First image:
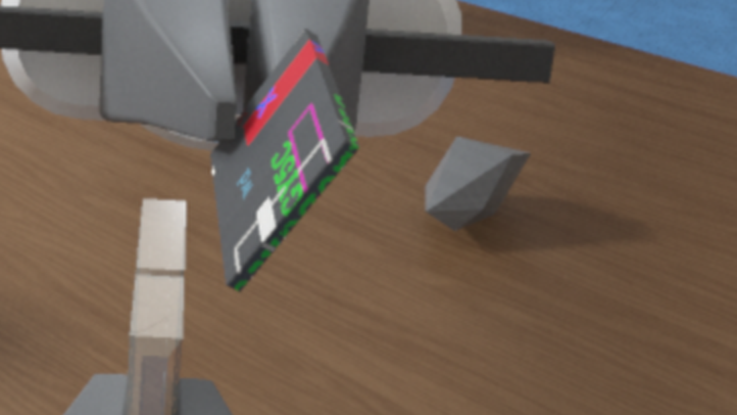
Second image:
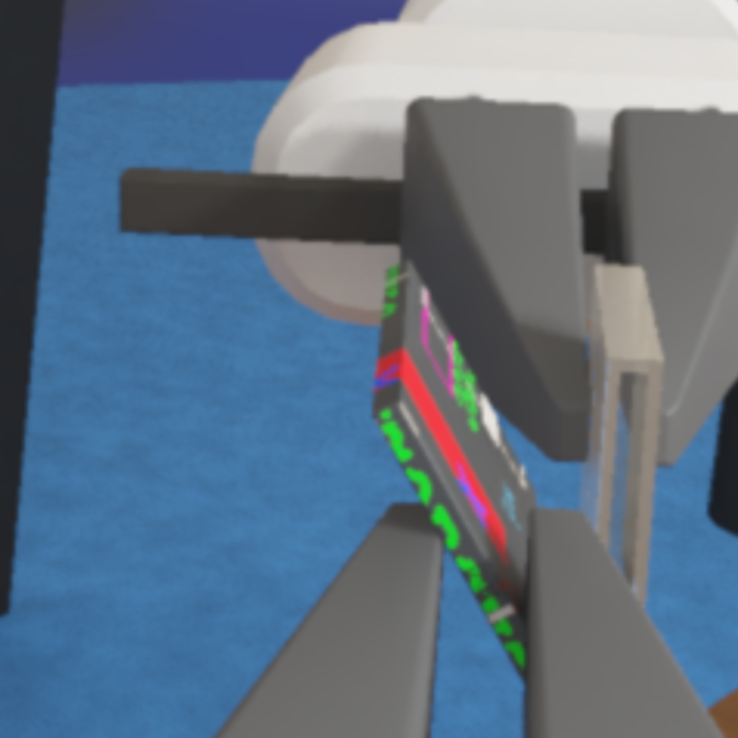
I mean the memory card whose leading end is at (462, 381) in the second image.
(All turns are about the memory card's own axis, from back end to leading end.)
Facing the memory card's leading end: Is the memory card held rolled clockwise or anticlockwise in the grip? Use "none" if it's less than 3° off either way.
clockwise

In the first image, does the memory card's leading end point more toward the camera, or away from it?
toward

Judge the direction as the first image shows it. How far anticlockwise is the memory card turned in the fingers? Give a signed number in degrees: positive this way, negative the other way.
-30
